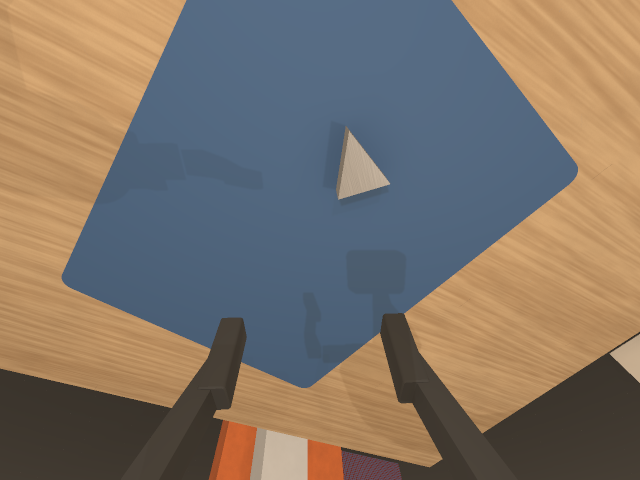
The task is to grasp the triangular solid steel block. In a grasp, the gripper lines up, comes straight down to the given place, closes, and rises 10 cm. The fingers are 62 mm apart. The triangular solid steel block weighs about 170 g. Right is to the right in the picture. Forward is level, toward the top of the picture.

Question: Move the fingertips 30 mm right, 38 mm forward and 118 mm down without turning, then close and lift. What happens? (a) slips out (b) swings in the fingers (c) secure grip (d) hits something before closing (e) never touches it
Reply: e

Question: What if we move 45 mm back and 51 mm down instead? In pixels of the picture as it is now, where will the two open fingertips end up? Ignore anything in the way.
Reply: (268, 315) and (358, 312)

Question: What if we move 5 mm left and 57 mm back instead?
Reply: (250, 400) and (361, 396)
